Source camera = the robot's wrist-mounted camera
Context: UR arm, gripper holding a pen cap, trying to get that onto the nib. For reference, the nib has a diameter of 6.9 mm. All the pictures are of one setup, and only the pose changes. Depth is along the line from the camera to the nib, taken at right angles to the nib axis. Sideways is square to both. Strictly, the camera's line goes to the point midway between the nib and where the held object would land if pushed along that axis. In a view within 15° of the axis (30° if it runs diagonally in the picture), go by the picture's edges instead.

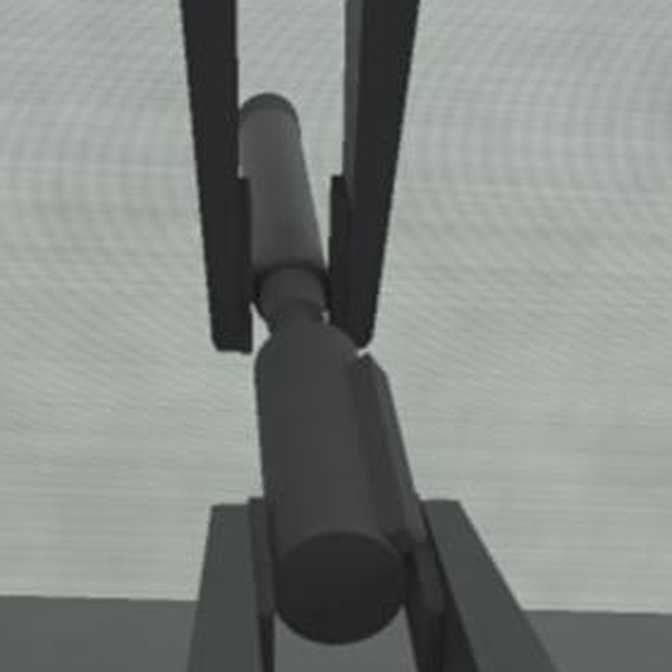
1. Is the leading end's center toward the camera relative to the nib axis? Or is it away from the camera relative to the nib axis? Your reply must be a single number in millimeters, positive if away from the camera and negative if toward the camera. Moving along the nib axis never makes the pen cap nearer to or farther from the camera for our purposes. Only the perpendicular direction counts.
-0.1
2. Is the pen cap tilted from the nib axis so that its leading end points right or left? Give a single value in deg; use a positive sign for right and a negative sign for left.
0.1
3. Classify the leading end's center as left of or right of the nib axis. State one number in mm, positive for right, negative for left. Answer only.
0.4
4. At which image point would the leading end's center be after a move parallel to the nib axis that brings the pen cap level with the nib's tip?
(302, 340)

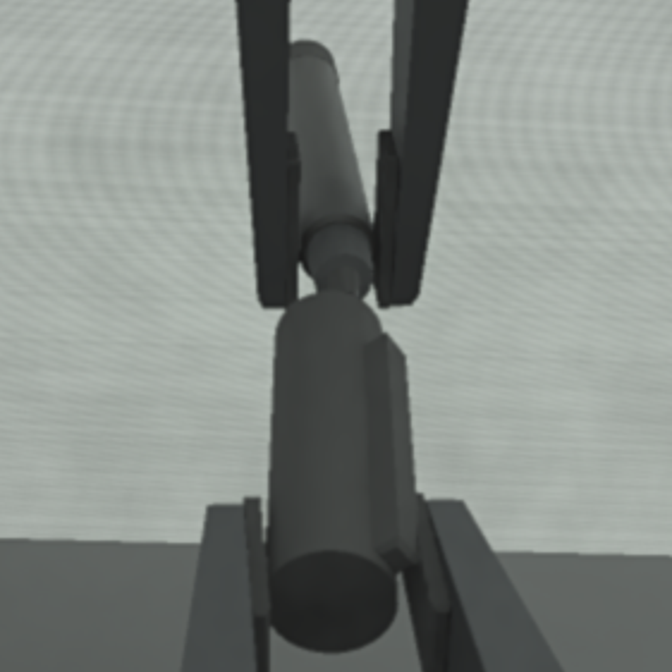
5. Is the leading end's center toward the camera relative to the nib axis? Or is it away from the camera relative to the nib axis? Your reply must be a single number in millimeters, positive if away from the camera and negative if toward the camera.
-0.9
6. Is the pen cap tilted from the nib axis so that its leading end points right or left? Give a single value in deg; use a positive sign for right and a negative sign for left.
4.5
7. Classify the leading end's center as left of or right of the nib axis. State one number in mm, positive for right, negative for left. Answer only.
-2.5
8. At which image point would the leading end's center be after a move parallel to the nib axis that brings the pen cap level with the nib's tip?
(322, 298)

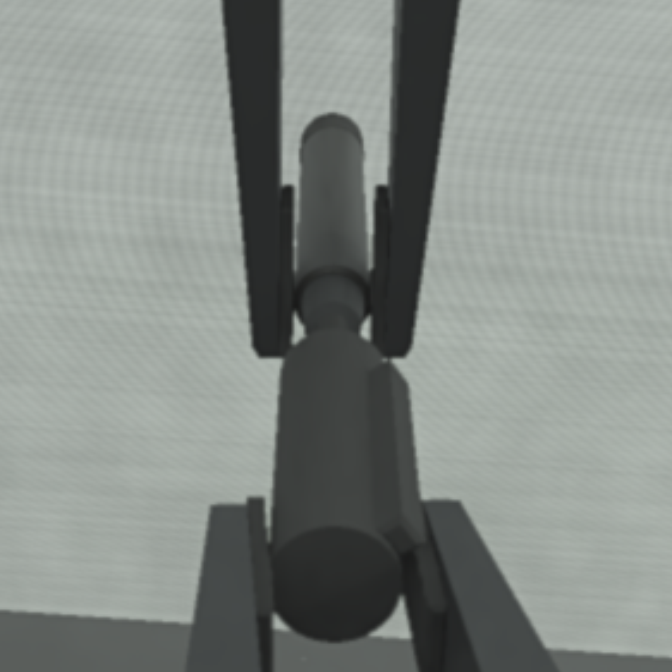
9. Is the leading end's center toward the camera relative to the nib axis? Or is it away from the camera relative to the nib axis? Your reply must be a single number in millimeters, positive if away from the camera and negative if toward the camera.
-0.2
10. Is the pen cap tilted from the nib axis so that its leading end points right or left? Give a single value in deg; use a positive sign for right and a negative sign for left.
0.0
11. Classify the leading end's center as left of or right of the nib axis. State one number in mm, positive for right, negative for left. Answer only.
0.0
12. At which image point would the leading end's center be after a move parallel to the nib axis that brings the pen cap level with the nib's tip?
(332, 344)

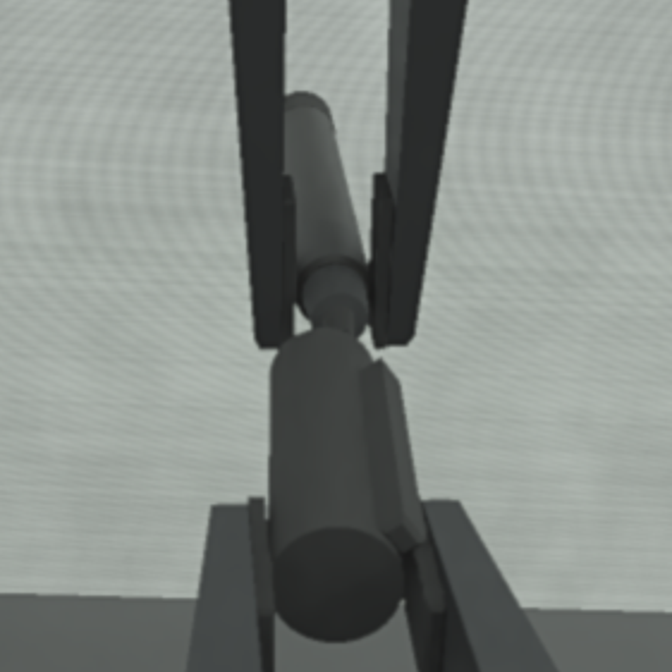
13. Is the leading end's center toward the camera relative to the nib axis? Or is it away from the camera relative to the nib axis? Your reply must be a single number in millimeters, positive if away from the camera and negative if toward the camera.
0.1
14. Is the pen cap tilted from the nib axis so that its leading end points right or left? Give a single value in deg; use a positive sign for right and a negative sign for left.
2.2
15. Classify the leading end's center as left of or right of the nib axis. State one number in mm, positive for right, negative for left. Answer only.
-2.7
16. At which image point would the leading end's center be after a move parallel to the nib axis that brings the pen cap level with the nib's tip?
(317, 344)

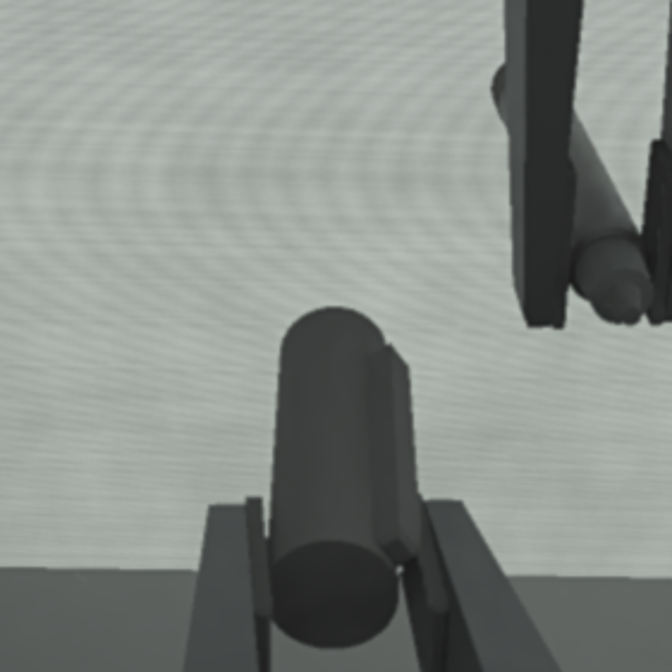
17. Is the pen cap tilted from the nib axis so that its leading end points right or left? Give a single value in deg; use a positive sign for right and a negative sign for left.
3.2
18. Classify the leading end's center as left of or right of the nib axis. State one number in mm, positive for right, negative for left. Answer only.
-28.9
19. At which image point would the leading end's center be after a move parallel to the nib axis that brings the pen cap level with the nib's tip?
(332, 340)

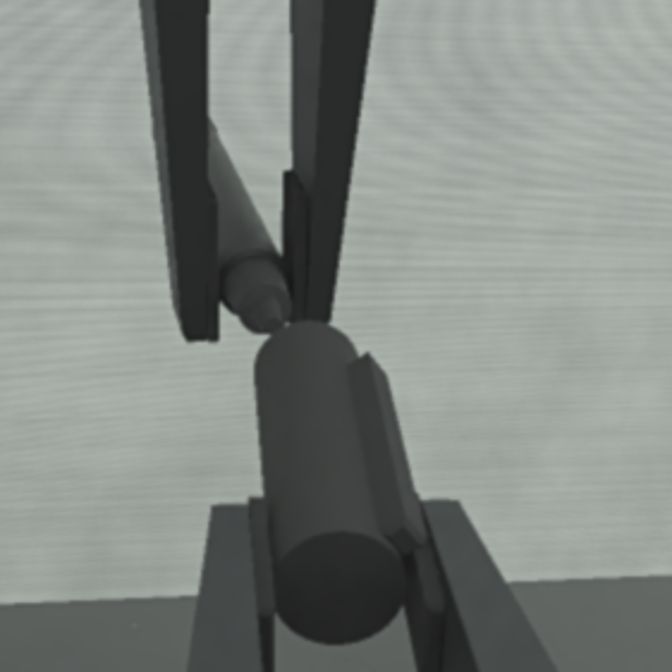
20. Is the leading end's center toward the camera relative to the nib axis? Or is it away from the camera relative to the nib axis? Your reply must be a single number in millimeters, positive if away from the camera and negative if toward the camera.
-3.0
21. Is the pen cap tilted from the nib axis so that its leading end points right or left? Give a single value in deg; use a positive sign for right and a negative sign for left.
7.2
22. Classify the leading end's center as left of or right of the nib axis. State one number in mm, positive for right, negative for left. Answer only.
1.3
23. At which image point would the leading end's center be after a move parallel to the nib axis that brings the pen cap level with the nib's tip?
(272, 298)

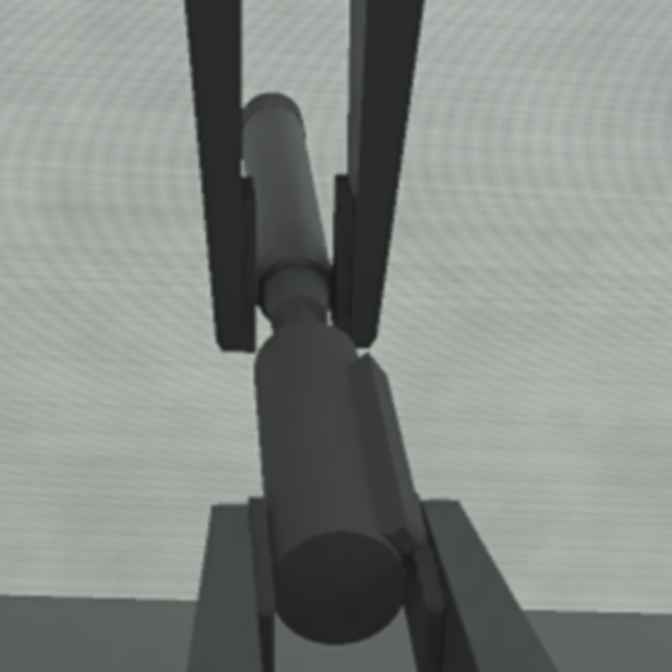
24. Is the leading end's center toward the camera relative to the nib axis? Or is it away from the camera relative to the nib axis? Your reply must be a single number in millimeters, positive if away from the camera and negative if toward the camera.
0.0
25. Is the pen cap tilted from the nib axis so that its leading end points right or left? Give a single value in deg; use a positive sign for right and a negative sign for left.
0.0
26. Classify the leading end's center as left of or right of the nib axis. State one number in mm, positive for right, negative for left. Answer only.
0.0
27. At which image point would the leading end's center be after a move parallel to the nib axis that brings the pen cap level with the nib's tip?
(302, 341)

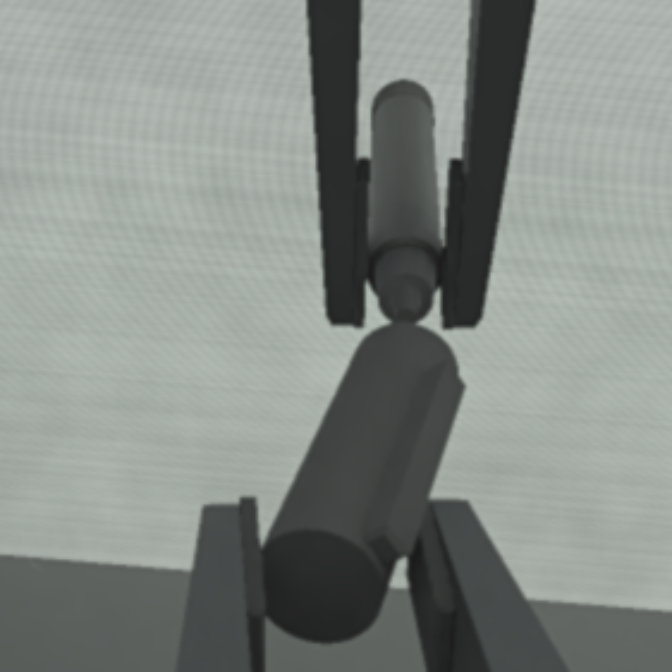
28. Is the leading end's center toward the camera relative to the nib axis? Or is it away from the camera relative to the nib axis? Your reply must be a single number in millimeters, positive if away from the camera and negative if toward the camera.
-1.3
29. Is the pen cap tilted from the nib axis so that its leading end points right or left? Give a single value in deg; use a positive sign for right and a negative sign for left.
10.1
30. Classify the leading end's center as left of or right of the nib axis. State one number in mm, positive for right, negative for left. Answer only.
-0.2
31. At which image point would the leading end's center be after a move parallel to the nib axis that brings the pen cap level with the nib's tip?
(404, 306)
